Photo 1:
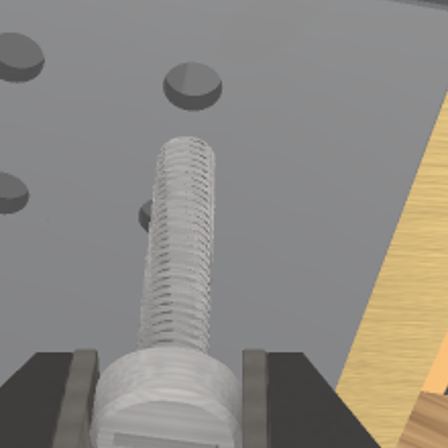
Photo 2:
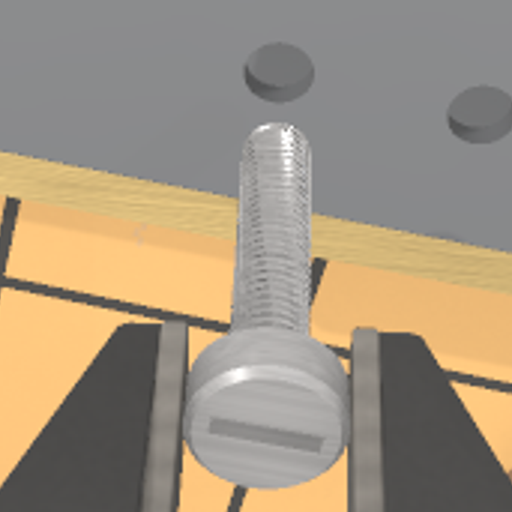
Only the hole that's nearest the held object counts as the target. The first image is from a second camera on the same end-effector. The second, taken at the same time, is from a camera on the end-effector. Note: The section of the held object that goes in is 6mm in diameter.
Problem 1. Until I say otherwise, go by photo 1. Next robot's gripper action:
It's lined up and straight, so slide it straight in.
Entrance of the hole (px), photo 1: (192, 87)
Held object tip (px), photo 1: (186, 157)
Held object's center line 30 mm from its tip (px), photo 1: (168, 403)
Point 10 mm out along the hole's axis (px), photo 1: (188, 143)
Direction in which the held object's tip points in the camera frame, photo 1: [0.00, -0.56, 0.83]
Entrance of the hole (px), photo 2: (278, 73)
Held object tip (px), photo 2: (276, 149)
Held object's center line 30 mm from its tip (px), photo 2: (267, 395)
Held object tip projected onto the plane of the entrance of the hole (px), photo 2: (279, 73)
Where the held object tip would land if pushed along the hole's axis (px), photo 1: (191, 86)
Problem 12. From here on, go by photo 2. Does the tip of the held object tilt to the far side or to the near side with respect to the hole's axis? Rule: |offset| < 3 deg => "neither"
neither
